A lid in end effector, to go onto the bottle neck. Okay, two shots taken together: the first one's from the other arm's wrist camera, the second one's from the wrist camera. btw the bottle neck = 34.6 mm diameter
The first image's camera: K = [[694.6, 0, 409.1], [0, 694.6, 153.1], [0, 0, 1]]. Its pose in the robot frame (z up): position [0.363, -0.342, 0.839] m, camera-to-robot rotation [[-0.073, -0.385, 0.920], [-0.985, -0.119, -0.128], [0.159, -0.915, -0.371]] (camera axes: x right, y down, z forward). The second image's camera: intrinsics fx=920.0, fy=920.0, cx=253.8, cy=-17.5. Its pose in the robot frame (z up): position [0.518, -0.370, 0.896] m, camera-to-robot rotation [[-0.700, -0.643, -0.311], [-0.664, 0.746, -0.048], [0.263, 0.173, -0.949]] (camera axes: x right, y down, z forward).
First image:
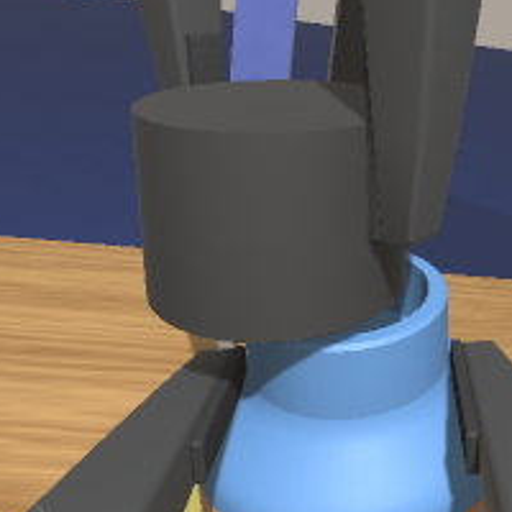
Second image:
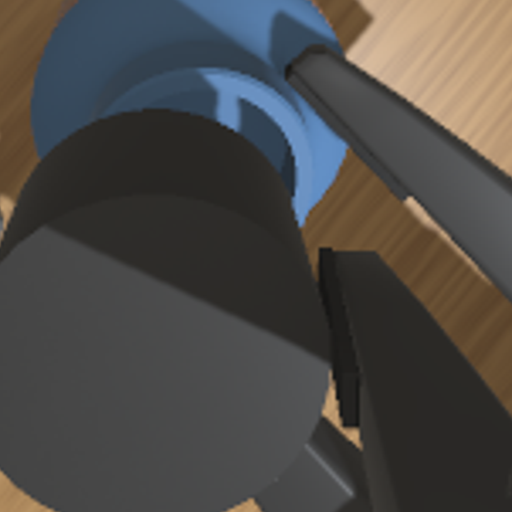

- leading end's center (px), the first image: (280, 278)
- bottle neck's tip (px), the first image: (345, 288)
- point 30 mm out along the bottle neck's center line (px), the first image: (336, 116)
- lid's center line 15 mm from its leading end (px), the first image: (277, 192)
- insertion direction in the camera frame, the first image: [0.02, 0.95, 0.32]
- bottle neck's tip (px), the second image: (199, 181)
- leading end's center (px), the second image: (155, 246)
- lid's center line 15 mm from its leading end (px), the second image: (152, 300)
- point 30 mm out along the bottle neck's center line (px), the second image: (209, 302)
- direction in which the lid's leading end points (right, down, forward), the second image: [-0.08, -0.18, 0.98]
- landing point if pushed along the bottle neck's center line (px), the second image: (155, 235)
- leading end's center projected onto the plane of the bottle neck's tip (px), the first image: (281, 294)

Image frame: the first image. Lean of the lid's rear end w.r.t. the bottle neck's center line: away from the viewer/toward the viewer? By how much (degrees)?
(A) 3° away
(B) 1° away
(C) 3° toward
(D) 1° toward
A

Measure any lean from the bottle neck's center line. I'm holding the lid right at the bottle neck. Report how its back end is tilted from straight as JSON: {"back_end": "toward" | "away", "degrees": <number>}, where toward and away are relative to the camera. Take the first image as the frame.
{"back_end": "away", "degrees": 3}

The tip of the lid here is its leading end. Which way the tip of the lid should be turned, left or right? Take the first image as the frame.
It should be turned to the right.

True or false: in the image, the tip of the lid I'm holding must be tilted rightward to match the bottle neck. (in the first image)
True
